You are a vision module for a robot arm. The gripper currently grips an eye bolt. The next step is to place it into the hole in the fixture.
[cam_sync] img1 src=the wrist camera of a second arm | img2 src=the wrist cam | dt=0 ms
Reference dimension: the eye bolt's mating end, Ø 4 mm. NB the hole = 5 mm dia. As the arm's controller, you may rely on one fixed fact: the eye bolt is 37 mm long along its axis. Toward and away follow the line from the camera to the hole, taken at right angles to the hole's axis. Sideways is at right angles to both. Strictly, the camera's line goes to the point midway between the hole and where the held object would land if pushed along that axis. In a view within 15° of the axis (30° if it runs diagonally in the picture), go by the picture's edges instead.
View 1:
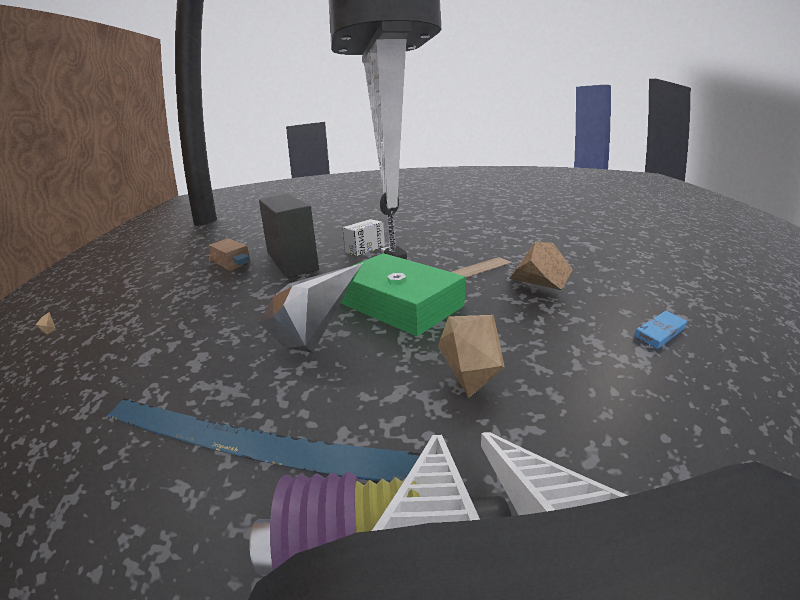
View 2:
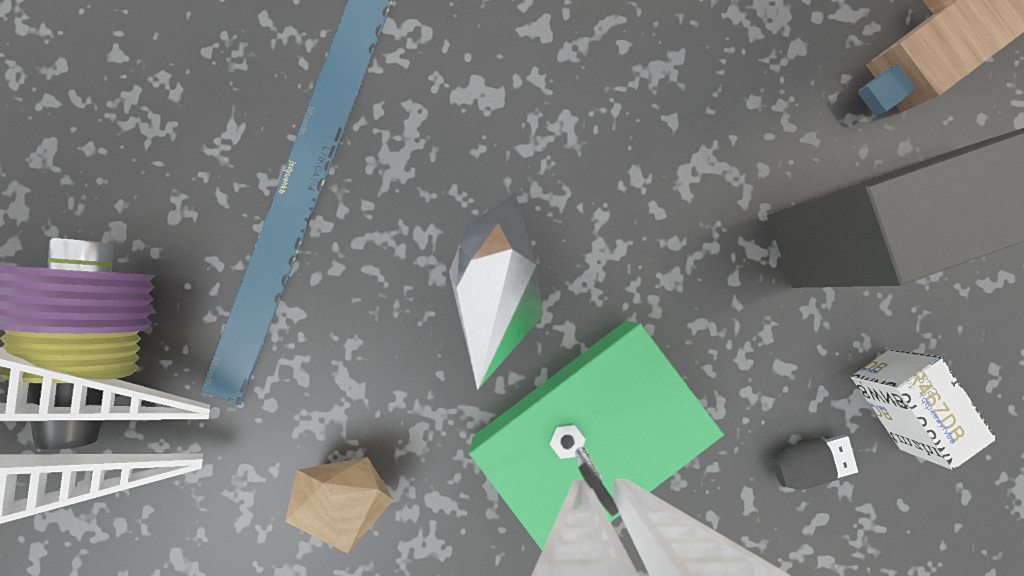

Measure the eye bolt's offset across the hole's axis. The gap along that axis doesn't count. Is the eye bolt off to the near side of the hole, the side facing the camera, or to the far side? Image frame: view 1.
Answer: far
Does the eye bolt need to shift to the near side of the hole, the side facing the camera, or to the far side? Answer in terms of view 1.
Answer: near
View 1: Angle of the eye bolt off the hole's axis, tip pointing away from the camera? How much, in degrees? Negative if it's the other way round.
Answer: 0
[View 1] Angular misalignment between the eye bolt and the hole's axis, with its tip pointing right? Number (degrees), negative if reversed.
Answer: 0
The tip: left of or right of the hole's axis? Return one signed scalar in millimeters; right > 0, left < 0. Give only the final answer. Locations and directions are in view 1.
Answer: -1.6
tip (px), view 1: (392, 250)
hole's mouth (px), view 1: (396, 276)
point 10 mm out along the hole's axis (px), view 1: (395, 261)
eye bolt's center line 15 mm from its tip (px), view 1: (391, 227)
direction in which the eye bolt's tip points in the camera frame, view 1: [0.05, 0.89, 0.45]
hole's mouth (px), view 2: (567, 441)
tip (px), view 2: (580, 452)
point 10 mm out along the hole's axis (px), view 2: (571, 450)
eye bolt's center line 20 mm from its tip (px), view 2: (591, 475)
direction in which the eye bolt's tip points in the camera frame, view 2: [-0.02, 0.01, 1.00]
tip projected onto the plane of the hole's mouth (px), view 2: (573, 438)
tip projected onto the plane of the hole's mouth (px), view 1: (394, 275)
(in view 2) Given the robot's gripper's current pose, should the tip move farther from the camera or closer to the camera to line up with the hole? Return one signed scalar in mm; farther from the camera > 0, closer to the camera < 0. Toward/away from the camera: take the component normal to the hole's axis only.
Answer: 0.3
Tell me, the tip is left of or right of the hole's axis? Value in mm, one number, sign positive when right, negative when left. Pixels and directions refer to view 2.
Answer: 2.4
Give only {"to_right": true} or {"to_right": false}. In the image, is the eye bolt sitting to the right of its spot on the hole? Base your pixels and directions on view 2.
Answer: {"to_right": true}
